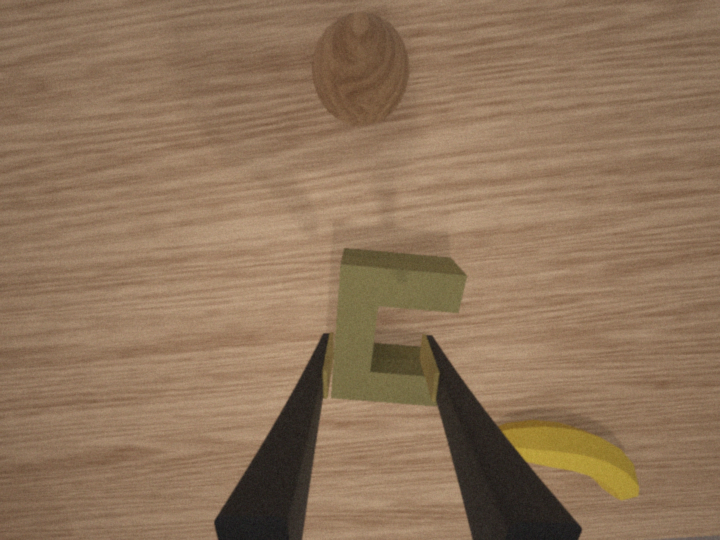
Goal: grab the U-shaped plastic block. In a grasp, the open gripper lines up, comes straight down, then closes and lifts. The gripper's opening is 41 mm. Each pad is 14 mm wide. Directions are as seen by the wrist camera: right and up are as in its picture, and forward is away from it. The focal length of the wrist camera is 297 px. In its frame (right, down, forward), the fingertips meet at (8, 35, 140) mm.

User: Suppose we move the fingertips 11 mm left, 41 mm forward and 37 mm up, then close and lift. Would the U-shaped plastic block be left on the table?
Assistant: Yes.
